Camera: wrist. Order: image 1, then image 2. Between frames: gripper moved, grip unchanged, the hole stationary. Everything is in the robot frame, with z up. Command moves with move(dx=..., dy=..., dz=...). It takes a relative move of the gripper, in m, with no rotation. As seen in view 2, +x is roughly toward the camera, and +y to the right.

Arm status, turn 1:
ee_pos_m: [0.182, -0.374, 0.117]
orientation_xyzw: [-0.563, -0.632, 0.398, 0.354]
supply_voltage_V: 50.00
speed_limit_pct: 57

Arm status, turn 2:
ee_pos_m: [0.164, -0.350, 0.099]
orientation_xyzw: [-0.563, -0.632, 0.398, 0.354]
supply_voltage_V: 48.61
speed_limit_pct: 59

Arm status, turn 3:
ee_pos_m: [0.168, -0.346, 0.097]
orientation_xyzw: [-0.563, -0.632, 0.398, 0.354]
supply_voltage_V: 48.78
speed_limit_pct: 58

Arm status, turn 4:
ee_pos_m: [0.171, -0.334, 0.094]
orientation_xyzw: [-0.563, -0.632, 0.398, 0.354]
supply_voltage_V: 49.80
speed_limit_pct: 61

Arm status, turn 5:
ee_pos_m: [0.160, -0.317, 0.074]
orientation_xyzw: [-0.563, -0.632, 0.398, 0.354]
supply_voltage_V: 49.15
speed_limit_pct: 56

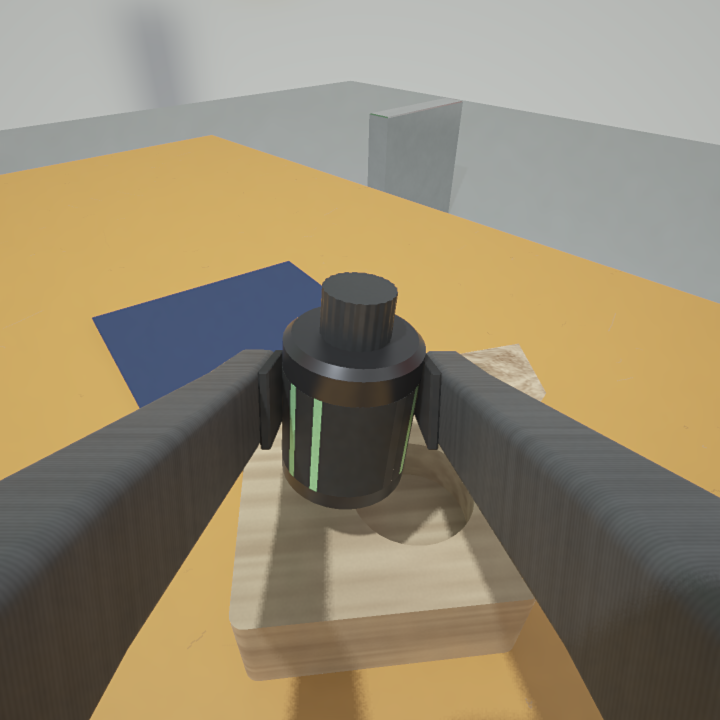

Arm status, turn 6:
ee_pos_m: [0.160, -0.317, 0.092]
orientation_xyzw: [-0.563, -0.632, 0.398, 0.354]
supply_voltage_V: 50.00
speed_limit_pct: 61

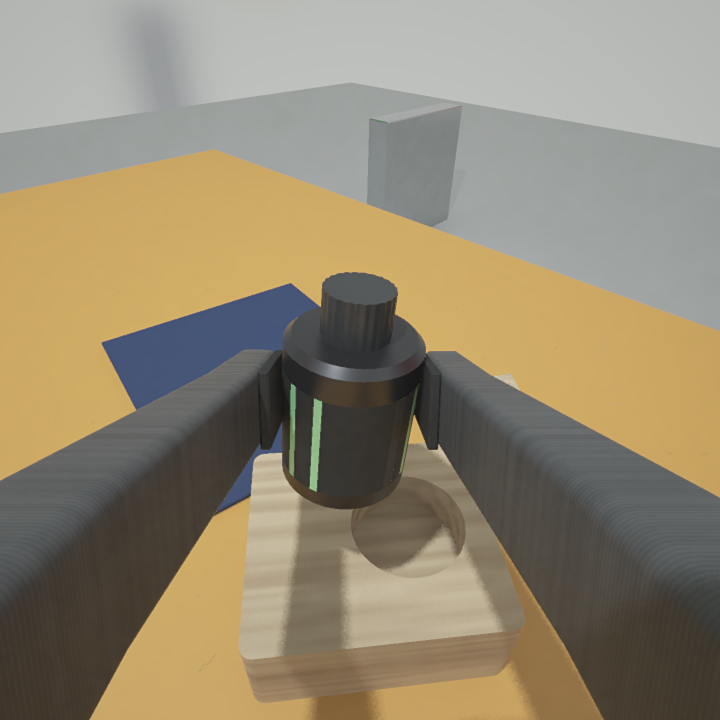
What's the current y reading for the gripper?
-0.317
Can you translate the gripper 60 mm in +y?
move(dx=0.000, dy=0.060, dz=0.000)
